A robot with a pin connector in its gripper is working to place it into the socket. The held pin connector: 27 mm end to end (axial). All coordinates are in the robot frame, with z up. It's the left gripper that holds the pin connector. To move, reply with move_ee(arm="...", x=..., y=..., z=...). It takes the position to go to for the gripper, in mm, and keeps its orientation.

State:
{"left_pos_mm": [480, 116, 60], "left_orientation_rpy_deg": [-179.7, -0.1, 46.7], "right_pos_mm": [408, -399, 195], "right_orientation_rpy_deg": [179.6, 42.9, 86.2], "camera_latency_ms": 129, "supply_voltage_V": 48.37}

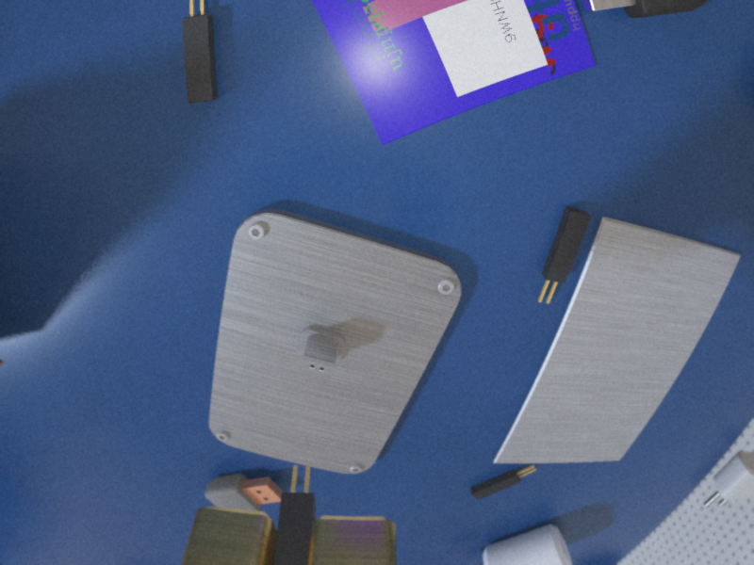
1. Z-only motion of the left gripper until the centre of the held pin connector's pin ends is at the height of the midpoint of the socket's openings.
move_ee(arm="left", x=480, y=116, z=29)
